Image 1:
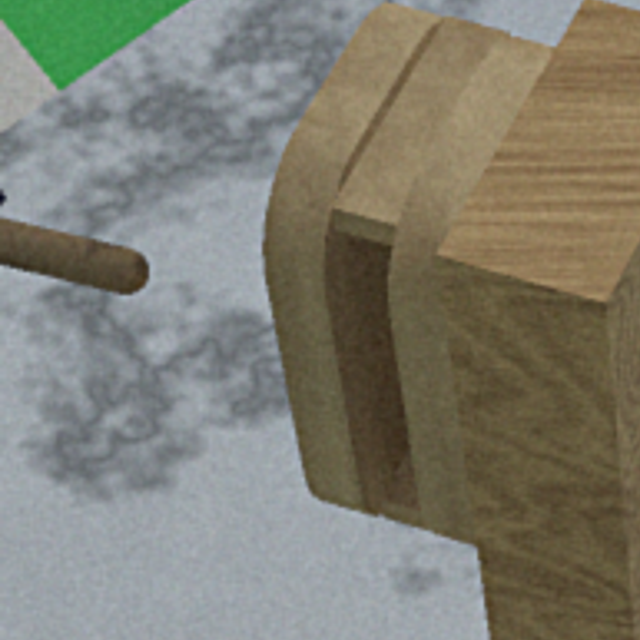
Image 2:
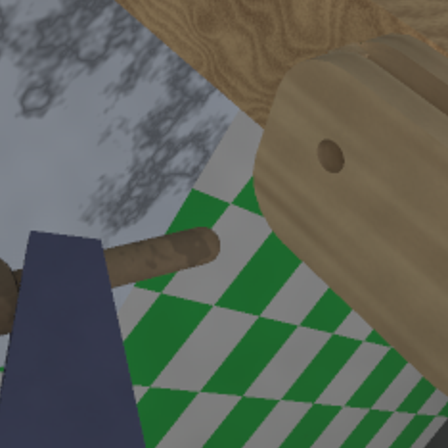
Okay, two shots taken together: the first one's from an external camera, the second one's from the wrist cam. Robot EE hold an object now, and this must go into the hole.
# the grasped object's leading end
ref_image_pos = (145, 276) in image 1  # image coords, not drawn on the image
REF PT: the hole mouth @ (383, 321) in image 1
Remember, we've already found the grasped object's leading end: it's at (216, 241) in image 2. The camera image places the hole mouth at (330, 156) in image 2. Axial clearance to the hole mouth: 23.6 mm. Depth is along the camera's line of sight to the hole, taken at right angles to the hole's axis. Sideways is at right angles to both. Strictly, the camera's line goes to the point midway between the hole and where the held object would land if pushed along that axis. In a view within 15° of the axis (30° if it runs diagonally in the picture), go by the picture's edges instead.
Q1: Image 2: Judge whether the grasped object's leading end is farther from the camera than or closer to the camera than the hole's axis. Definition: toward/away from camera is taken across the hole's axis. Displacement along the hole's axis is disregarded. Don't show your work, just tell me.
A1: Farther
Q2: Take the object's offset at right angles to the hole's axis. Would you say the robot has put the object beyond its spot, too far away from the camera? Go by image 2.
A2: Yes
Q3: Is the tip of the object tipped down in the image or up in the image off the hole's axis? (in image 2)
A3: Down
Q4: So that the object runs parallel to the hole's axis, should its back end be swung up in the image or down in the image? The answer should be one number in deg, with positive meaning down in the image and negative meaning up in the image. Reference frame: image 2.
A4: 8
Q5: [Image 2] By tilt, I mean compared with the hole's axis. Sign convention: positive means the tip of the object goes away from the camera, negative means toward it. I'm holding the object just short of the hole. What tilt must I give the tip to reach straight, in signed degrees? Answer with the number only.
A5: 2
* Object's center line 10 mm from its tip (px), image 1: (60, 255)
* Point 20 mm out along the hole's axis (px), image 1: (201, 269)
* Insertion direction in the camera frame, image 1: [0.95, 0.28, -0.14]
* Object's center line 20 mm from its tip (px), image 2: (88, 273)
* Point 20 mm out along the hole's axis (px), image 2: (232, 196)
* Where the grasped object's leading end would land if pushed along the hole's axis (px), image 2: (333, 190)
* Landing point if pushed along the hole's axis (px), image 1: (361, 337)
